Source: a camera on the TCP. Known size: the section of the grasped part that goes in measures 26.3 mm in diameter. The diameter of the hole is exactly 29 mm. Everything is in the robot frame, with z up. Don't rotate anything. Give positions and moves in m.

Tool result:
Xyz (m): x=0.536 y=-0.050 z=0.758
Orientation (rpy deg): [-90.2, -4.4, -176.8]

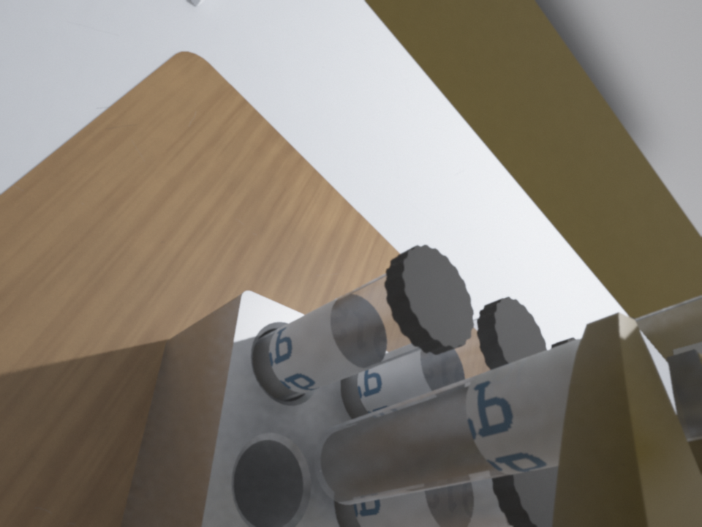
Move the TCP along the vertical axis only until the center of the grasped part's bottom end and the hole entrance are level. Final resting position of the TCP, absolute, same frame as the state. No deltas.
x=0.536 y=-0.050 z=0.742
